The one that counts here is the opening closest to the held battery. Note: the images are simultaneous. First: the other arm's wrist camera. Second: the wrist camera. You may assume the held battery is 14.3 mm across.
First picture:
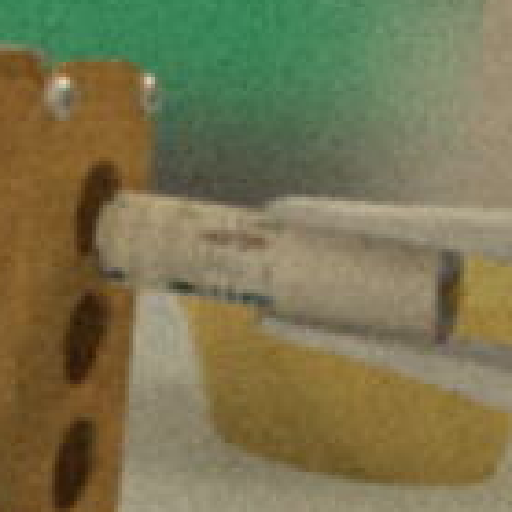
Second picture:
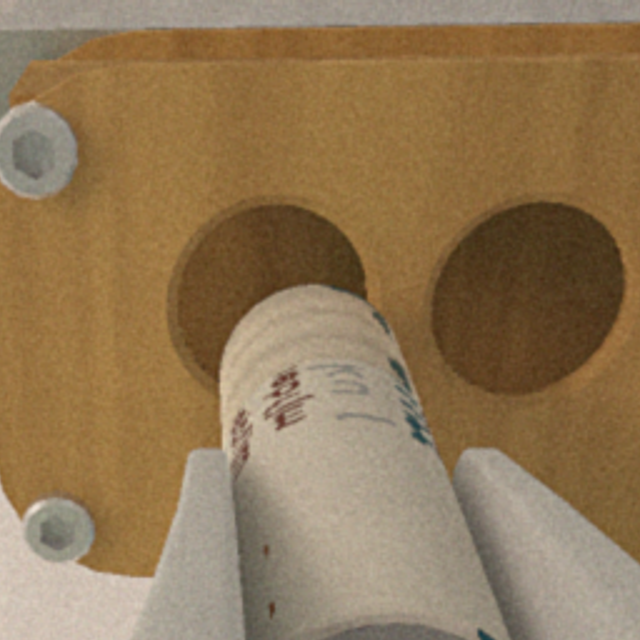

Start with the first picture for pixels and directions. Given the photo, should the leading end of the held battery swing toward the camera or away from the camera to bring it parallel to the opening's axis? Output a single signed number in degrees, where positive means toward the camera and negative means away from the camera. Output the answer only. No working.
0
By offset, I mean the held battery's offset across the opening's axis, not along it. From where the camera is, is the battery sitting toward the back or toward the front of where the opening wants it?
front
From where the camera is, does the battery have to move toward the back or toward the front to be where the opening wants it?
back
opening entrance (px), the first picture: (100, 211)
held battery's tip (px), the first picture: (113, 236)
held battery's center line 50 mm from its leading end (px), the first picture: (451, 292)
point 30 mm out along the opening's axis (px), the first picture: (288, 241)
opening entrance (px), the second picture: (272, 307)
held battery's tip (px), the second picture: (309, 374)
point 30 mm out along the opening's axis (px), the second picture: (296, 458)
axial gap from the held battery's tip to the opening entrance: 4.3 mm
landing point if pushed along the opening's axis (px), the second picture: (305, 356)
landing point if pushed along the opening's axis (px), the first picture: (87, 231)
